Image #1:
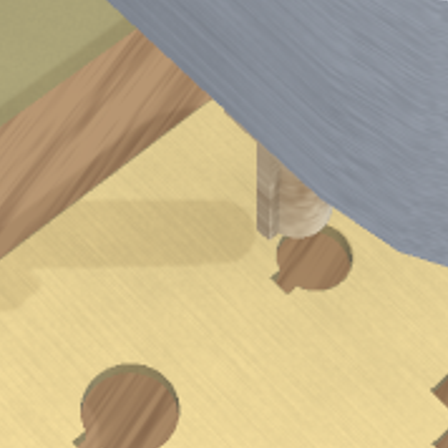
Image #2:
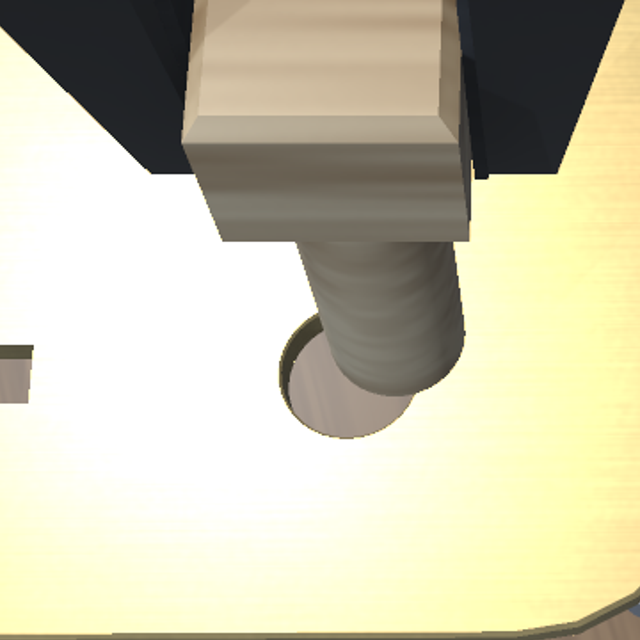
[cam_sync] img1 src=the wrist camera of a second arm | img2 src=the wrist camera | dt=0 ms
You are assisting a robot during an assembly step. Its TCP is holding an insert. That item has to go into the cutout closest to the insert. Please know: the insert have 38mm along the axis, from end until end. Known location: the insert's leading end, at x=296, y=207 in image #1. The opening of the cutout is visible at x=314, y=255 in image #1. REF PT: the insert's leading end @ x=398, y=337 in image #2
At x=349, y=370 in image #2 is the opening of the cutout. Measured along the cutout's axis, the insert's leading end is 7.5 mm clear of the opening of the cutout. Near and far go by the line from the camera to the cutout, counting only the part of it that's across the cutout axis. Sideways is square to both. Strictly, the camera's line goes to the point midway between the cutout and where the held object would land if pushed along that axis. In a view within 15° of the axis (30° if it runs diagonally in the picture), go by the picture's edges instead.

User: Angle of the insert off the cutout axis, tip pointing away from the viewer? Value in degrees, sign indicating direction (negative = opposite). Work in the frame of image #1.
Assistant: 3
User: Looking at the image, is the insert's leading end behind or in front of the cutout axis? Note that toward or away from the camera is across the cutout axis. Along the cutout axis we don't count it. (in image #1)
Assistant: behind
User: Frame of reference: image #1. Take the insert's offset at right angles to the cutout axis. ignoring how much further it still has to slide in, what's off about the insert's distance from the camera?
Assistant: it's too far
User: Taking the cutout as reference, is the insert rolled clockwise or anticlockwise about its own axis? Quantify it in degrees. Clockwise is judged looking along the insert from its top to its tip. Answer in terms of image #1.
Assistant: 0°
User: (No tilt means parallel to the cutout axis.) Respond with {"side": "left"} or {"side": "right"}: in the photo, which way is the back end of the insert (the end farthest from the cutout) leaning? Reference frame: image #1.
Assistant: {"side": "left"}
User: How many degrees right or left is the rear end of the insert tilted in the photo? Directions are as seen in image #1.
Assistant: 4° left.
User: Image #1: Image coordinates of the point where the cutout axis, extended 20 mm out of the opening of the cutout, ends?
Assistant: x=330, y=188
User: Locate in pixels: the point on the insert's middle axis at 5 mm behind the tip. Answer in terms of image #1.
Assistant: x=297, y=191
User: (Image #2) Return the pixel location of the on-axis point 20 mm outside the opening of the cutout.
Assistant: x=301, y=268
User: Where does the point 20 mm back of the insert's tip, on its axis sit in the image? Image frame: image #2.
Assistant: x=366, y=198
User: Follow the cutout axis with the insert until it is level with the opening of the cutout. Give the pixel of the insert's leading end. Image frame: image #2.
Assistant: x=410, y=372
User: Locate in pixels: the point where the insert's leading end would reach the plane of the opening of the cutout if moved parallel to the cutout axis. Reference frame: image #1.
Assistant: x=291, y=231
